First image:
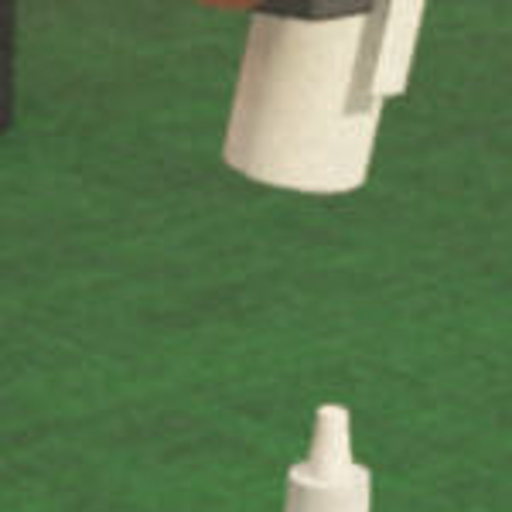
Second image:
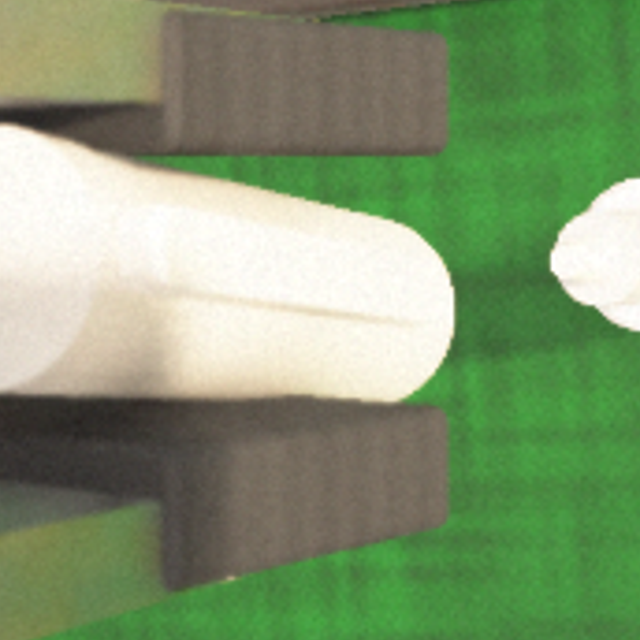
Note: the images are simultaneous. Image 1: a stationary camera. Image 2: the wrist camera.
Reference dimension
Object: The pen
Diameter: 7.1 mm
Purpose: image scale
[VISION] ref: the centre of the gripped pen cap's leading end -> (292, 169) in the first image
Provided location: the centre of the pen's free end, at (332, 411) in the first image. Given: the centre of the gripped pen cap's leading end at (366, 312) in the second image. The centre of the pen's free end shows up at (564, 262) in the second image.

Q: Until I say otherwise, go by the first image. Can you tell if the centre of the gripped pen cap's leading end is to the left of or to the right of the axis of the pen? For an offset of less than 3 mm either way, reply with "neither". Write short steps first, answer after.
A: Leading end at (292, 169), pen at (332, 411)
Gap along the axis ≈ 20.3 mm
Pushed straight on, it lands at (280, 402)
Its miss has a component of 52.5 px left
Scale that way ≈ 12.33 px/mm
Offset = 52.5 / 12.33 = 4.3 mm
=> left

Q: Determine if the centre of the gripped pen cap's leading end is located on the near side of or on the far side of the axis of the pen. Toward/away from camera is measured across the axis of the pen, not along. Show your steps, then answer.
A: The first image: leading end at (292, 169), pen at (332, 411)
The second image: leading end at (366, 312), pen at (564, 262)
Let g be the gap along the axis, d the offset away from the first image's camera, and s the offset to the right in the first image
s ≈ -4.3 mm
In the first image it looks 19.6 mm out along the axis: 0.94 g + 0.35 d = 19.6
In the second image it looks 1.9 mm across the axis (down is positive): -0.7 d - 0.71 s = 1.9
Solving: g = 20.2 mm, d = 1.6 mm
=> far side

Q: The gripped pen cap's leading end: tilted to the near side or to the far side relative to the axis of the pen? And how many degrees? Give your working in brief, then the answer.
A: Leading end at (292, 169)
10 mm back along its center line: (318, 51)
If it were straight, that would be at (298, 49)
The difference has a component of 0.6 px to the near side
At about 3.21 px/mm, that's 0.6 / 3.21 = 0.2 mm
Its back end leans asin(0.2 / 10) = 1° that way, so its leading end points to the far side
=> 1 degree to the far side
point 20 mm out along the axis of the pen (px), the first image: (346, 180)
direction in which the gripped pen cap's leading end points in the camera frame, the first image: [-0.10, 0.89, 0.44]
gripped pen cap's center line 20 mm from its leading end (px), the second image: (222, 291)
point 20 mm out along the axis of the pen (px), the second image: (427, 274)
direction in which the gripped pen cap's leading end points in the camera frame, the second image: [0.46, 0.12, 0.88]
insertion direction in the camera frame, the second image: [0.56, 0.00, 0.83]
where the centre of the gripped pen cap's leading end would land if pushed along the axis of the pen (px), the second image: (510, 295)

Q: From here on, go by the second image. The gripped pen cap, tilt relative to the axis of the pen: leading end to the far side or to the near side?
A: far side

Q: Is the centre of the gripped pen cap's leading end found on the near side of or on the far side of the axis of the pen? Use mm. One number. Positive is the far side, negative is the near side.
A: 4.2

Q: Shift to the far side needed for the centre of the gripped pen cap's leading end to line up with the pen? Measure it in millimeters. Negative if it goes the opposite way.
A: -4.2
